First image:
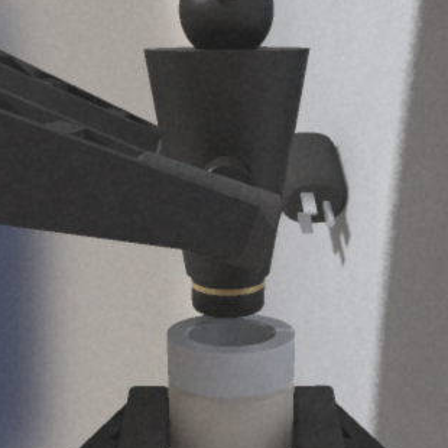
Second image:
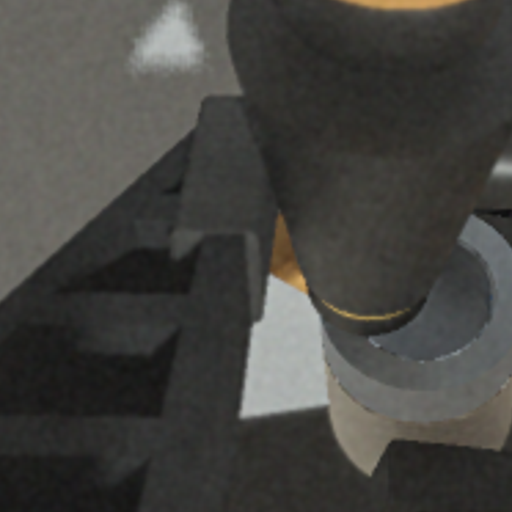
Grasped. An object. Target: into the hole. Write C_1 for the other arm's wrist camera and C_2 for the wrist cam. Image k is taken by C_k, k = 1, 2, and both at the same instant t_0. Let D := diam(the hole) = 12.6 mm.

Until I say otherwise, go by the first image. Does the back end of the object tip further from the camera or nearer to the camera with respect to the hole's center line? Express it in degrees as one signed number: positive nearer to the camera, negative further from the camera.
+4

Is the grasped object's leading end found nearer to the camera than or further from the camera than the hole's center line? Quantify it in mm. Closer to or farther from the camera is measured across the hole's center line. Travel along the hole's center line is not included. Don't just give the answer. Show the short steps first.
The first image: tip at (228, 305), hole at (230, 331)
The second image: tip at (368, 282), hole at (422, 293)
Let g be the gap along the axis, d the offset away from the first image's camera, and s the offset to the right in the first image
s ≈ -0.4 mm
In the first image it looks 4.0 mm out along the axis: 0.95 g + 0.31 d = 4.0
In the second image it looks -4.9 mm across the axis (right is positive): -1.0 d = -4.9
Solving: g = 2.6 mm, d = 4.9 mm
Answer: further, 4.9 mm
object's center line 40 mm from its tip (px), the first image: (226, 21)
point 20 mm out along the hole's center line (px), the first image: (230, 195)
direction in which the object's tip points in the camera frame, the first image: [0.01, 0.93, 0.38]
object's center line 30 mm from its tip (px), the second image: (383, 81)
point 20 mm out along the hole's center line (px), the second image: (423, 171)
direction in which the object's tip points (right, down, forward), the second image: [-0.06, 0.62, 0.78]
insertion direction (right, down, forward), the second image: [0.01, 0.62, 0.78]
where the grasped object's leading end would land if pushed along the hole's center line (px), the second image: (368, 296)
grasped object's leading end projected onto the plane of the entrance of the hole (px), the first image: (228, 321)
